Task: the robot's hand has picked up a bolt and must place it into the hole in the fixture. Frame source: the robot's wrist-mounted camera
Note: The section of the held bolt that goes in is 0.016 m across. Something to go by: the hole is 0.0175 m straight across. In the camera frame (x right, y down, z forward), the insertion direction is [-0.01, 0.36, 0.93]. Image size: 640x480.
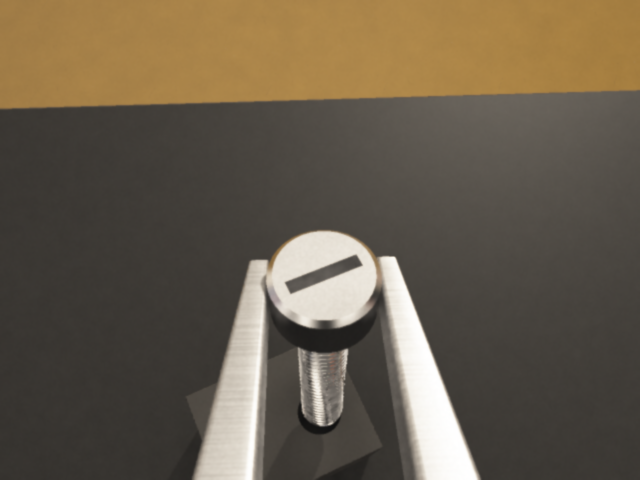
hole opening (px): x=319, y=412
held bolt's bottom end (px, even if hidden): x=322, y=407
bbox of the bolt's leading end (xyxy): [303, 389, 340, 425]
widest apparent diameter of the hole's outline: 45 px
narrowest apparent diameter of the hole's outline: 43 px
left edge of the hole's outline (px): x=297, y=412
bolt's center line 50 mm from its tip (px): x=322, y=352
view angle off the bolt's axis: 20°
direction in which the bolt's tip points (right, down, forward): [0.01, 0.55, 0.83]
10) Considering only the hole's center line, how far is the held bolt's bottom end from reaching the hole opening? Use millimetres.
Unclear from nearly end-on: about 0 to 19 mm. A look from the side would help.
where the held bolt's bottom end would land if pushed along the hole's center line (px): x=321, y=410
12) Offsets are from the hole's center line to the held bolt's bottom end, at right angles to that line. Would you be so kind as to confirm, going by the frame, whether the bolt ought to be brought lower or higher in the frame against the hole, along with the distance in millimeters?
Lower, 1 mm
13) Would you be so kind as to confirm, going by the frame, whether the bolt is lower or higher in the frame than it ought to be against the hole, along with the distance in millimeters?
Higher, 1 mm
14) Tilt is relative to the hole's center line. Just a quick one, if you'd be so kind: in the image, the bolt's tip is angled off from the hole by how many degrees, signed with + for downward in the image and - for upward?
+12°
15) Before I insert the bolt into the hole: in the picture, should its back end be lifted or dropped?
Dropped
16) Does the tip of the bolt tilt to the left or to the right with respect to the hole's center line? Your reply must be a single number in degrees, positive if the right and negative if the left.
+1
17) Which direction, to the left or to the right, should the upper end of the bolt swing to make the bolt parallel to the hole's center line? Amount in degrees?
right, 1°
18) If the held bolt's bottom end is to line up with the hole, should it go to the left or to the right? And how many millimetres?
left, 1 mm
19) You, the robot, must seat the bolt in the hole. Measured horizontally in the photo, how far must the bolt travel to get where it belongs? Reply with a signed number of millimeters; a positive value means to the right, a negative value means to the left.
-1 mm
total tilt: 12°
